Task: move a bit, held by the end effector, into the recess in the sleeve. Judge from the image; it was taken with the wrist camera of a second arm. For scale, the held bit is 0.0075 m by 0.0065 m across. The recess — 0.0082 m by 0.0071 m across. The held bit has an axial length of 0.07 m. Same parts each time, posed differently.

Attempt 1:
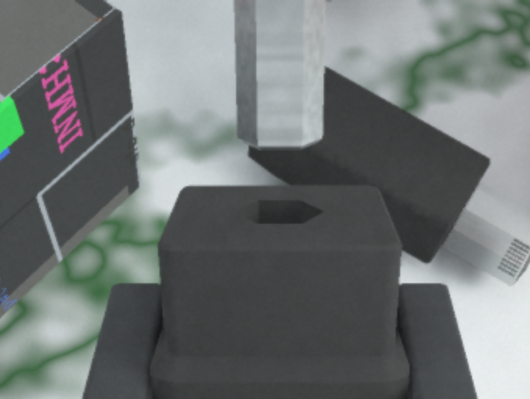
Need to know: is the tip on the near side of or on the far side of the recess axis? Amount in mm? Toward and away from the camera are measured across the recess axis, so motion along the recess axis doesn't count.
0.0 mm
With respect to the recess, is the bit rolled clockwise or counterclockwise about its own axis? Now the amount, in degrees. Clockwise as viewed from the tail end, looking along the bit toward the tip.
0°
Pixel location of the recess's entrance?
[279, 211]
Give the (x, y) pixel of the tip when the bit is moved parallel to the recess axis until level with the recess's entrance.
[279, 211]
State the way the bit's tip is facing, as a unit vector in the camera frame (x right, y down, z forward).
[0.00, 0.88, 0.48]

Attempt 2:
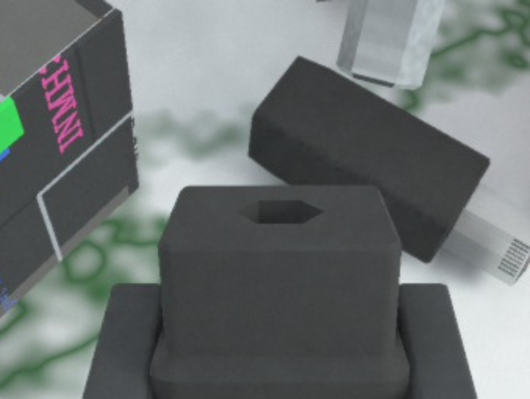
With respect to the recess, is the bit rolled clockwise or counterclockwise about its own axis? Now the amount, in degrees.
14° clockwise
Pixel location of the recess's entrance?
[279, 211]
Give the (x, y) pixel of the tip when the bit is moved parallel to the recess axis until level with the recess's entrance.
[369, 211]
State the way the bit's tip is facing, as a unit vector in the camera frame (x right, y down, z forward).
[-0.21, 0.86, 0.46]

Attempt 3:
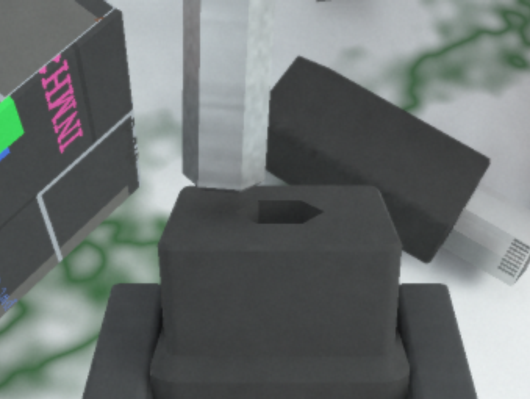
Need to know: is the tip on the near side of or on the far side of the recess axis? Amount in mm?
0.7 mm to the far side
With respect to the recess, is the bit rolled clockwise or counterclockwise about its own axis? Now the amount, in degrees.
2° clockwise
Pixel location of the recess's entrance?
[279, 211]
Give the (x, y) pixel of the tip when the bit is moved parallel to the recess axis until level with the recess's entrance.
[224, 209]
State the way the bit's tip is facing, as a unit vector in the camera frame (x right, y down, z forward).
[-0.07, 0.85, 0.53]

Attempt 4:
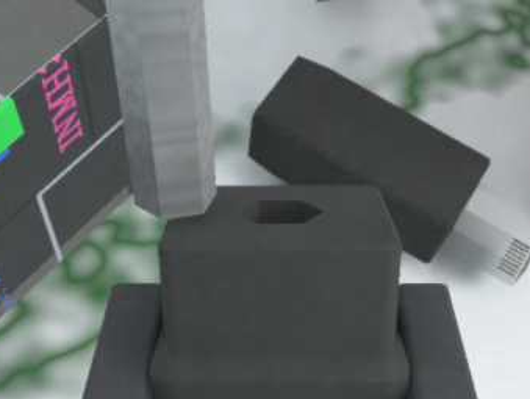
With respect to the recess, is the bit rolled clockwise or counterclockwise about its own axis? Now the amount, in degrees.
16° counterclockwise
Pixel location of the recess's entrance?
[279, 211]
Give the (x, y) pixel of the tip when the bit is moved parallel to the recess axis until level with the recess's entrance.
[177, 212]
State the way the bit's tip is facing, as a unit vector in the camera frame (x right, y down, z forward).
[0.01, 0.75, 0.66]

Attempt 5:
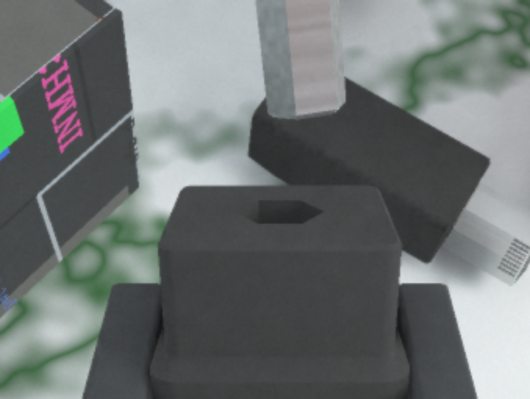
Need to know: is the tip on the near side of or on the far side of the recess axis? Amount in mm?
4.8 mm to the far side
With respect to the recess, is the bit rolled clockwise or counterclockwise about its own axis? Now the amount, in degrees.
13° counterclockwise
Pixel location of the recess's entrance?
[279, 211]
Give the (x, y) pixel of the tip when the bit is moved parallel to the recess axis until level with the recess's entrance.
[306, 197]
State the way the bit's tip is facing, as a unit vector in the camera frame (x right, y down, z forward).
[0.11, 0.87, 0.48]

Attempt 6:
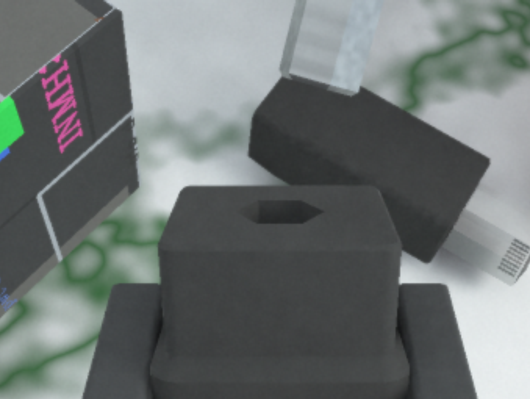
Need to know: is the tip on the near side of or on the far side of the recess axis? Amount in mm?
2.7 mm to the far side
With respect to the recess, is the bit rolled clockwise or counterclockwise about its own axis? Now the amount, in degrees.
17° clockwise
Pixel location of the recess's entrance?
[279, 211]
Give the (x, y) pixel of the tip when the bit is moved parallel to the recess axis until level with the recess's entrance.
[314, 203]
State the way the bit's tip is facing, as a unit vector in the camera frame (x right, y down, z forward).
[-0.25, 0.90, 0.36]

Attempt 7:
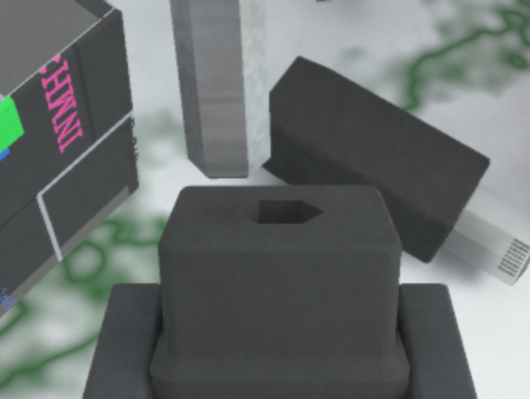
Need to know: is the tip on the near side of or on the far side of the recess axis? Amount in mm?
1.1 mm to the far side
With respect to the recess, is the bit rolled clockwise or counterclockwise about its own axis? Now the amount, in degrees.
0°
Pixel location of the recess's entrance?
[279, 211]
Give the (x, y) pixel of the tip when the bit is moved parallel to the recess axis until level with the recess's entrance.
[230, 208]
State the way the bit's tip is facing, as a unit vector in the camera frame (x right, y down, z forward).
[0.02, 0.71, 0.70]

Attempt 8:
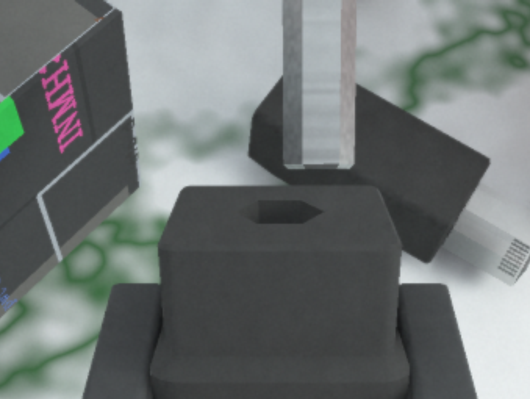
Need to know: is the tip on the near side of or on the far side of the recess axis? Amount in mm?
12.7 mm to the far side
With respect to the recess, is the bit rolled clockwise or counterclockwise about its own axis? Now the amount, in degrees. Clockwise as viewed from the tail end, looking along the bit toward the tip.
1° counterclockwise
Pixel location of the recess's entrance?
[279, 211]
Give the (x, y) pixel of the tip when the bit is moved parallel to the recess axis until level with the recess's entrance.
[318, 176]
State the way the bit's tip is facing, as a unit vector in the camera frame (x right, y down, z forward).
[0.01, 0.97, 0.25]
